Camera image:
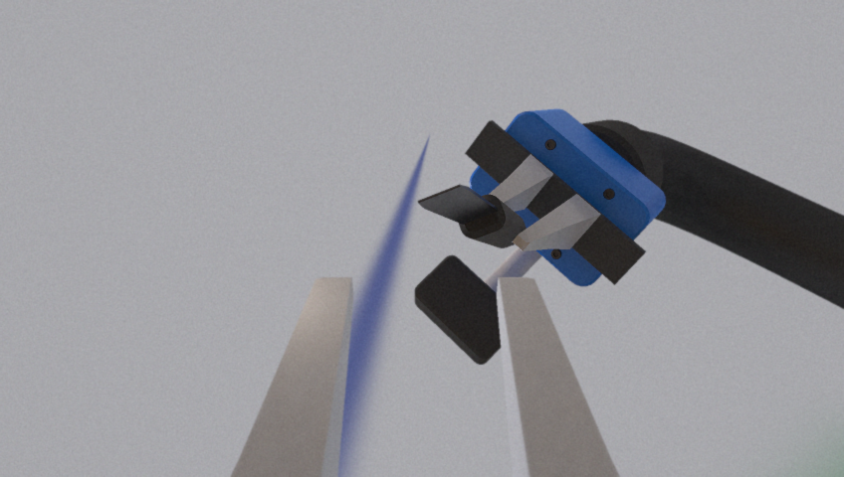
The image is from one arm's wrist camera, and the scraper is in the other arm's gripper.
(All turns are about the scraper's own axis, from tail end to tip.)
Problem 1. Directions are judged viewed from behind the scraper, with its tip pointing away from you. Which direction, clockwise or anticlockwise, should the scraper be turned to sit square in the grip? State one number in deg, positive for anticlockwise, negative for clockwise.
-27.8
